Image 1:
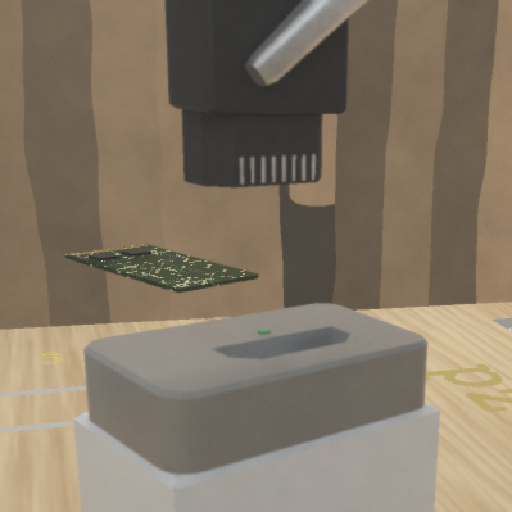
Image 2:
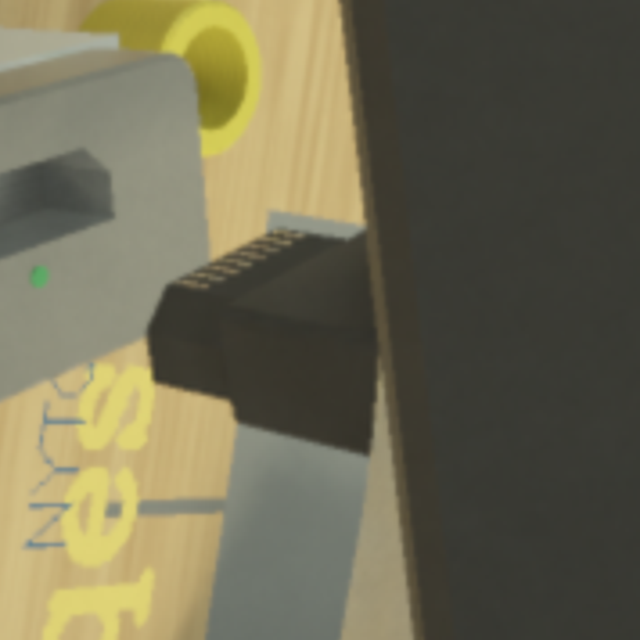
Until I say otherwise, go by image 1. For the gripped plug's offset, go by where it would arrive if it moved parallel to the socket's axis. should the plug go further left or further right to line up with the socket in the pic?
further right
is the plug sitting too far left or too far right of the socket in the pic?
too far left
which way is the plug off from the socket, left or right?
left
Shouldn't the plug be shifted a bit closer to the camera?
Yes
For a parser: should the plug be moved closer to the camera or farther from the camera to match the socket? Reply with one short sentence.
It should be moved closer to the camera.
